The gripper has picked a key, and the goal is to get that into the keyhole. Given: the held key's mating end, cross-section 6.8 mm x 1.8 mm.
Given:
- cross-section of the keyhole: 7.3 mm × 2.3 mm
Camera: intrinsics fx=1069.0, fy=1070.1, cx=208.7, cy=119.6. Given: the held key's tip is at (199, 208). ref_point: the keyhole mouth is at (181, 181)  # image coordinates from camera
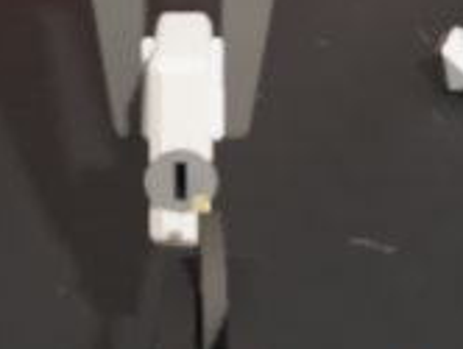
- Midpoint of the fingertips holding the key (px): (210, 288)
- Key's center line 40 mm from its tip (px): (210, 323)
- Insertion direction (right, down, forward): [0.00, -0.32, 0.95]
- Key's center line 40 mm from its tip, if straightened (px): (197, 328)
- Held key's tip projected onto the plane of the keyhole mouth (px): (200, 182)
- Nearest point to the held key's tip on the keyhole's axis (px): (179, 207)
